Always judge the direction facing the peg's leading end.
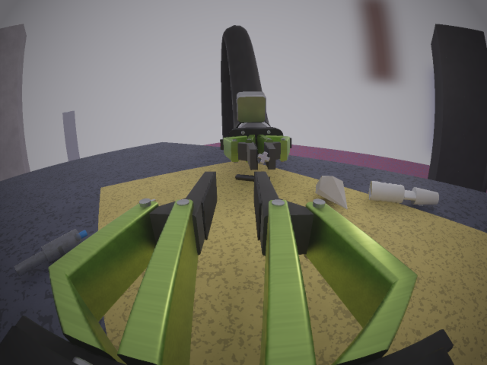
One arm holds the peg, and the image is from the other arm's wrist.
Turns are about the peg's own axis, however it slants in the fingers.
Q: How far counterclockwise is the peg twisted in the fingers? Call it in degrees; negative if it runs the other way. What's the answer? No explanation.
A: -24
